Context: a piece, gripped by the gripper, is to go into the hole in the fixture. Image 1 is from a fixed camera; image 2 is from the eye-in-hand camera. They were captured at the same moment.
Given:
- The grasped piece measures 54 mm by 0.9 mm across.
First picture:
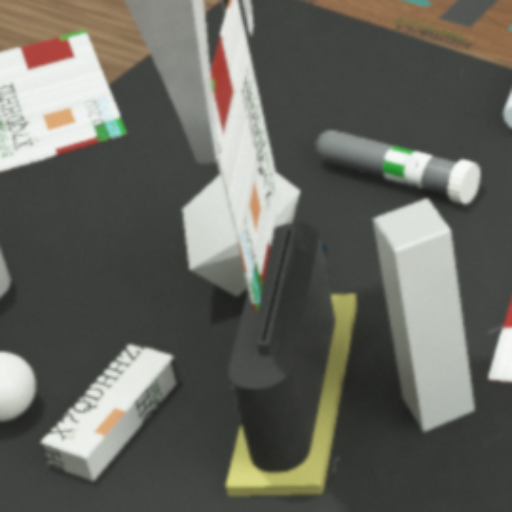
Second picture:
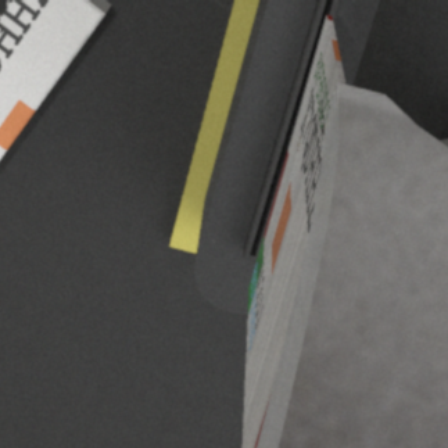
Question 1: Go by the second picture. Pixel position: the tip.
(287, 160)
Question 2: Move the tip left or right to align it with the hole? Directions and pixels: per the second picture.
right
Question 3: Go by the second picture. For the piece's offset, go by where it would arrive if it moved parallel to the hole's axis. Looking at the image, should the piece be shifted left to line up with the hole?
No
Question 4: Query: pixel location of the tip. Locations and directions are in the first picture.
(267, 251)
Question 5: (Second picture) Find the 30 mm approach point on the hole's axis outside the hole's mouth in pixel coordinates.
(293, 181)
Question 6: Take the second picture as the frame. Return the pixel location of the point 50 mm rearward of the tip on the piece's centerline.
(291, 278)
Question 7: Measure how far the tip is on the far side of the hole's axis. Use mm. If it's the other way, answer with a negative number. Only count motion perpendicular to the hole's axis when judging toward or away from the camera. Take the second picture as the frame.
1
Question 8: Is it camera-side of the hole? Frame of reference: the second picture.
No.
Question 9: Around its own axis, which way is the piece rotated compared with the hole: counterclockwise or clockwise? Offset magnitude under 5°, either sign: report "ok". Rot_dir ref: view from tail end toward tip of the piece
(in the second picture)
ok
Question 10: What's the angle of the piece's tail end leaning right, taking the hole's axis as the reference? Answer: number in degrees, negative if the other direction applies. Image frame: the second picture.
-0.5
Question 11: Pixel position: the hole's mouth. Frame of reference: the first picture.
(277, 283)
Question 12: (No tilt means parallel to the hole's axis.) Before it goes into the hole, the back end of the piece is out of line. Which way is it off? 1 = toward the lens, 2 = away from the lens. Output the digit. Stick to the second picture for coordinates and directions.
2
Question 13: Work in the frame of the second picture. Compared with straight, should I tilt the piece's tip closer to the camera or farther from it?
Farther from the camera.
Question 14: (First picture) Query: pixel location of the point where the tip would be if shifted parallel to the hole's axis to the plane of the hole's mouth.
(275, 285)
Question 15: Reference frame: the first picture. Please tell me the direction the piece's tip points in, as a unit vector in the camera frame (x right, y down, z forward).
[0.03, 0.77, 0.64]
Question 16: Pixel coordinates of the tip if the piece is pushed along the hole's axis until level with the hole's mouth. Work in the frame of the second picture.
(286, 136)
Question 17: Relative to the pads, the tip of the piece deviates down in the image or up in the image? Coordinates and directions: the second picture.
up
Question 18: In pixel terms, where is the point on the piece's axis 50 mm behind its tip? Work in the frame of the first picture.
(240, 135)
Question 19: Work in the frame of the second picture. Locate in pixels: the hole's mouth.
(290, 131)
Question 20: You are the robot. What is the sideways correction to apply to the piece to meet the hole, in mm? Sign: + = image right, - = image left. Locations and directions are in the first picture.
+1 mm
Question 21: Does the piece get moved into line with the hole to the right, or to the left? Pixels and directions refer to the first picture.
right
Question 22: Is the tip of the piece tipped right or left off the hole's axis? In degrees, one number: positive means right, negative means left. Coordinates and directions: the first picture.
0.4
